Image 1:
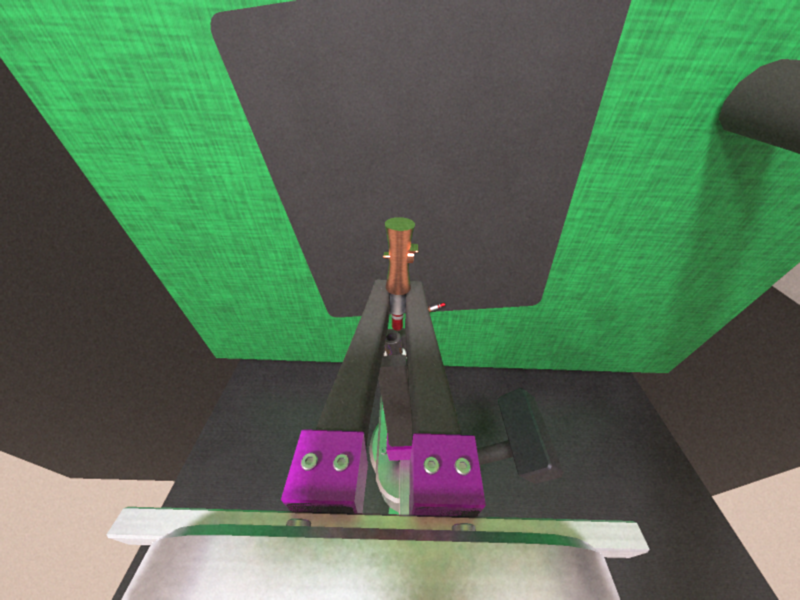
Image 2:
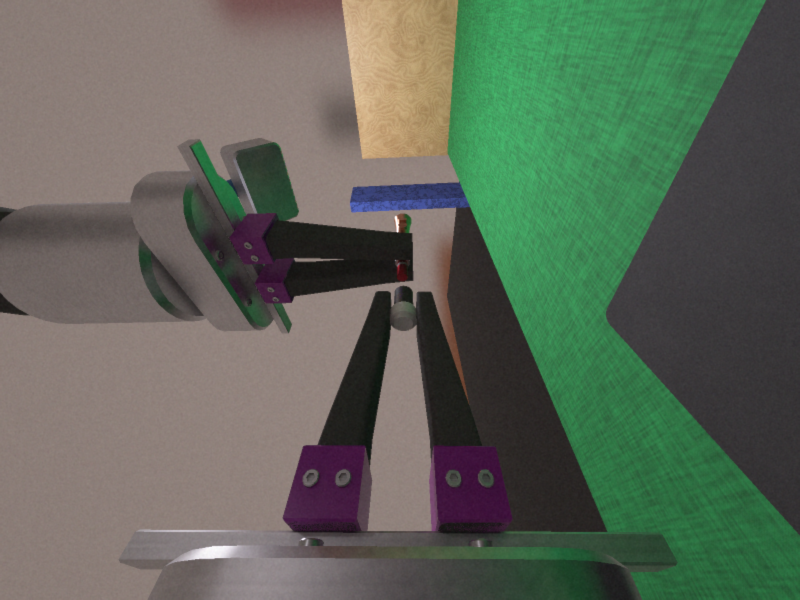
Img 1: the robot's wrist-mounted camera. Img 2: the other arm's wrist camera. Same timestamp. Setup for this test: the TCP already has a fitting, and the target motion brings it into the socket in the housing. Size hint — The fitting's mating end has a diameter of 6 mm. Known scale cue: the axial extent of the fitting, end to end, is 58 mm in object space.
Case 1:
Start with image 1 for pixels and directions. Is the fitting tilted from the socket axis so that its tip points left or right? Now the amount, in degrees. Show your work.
Tip at (397, 326)
50 mm back along its center line: (399, 242)
If it were straight, that would be at (384, 242)
The difference has a component of 15.1 px right
At about 2.41 px/mm, that's 15.1 / 2.41 = 6.3 mm
Its back end leans asin(6.3 / 50) = 7° that way, so its tip points left
Answer: Left, 7°
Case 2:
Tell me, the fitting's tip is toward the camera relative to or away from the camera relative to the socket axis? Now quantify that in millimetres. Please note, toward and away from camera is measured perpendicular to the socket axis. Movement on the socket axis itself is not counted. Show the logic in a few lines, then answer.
Image 1: tip at (397, 326), socket at (391, 336)
Image 2: tip at (402, 277), socket at (403, 292)
Let g be the gap along the axis, d the offset away from image 1's camera, and s the offset to the right in image 1
s ≈ 3.8 mm
In image 1 it looks 4.8 mm out along the axis: 0.68 g + 0.73 d - 0.01 s = 4.8
In image 2 it looks -0.8 mm across the axis (right is positive): 0.99 d + 0.13 s = -0.8
Solving: g = 8.5 mm, d = -1.3 mm
Answer: Toward, 1.3 mm
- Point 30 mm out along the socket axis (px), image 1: (384, 295)
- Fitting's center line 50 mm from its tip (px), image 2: (402, 227)
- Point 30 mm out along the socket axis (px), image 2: (403, 263)
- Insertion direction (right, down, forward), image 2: [0.01, 0.62, -0.78]
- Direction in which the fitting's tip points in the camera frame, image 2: [0.01, 0.72, -0.70]
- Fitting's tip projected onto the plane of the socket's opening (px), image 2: (402, 286)
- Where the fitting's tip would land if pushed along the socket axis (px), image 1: (398, 337)
